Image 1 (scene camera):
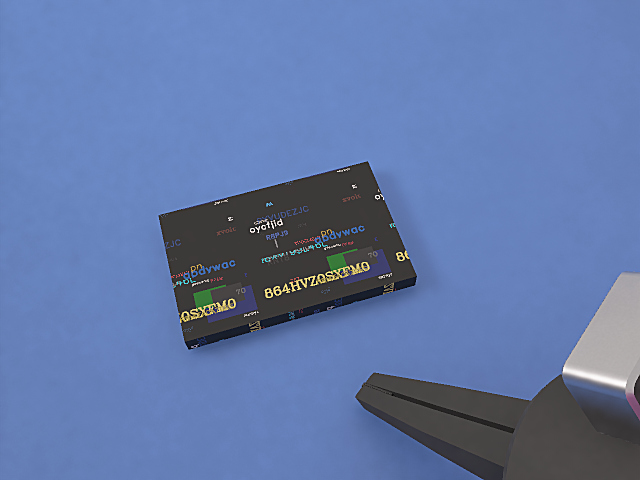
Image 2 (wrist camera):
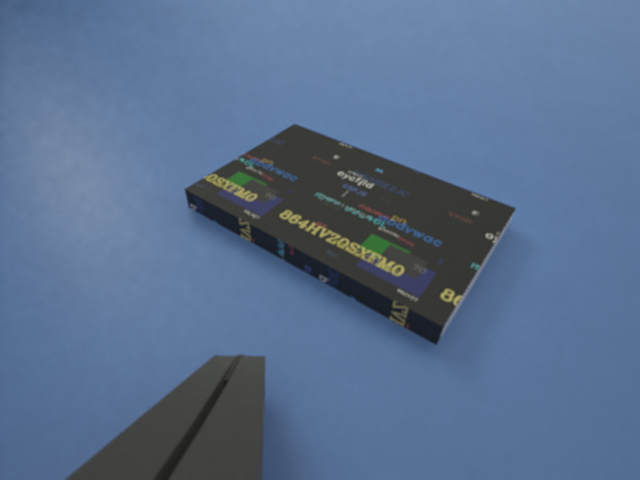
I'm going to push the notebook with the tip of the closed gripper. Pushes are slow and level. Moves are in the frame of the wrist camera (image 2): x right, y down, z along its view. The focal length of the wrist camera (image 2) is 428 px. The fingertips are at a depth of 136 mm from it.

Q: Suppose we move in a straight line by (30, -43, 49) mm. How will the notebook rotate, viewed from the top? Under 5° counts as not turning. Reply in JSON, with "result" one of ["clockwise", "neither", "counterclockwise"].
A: {"result": "neither"}

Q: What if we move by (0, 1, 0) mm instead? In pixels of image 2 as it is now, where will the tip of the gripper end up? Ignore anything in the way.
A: (240, 370)

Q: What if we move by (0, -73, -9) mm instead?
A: (234, 133)

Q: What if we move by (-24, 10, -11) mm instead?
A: (150, 415)

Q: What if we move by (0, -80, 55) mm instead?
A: (263, 152)
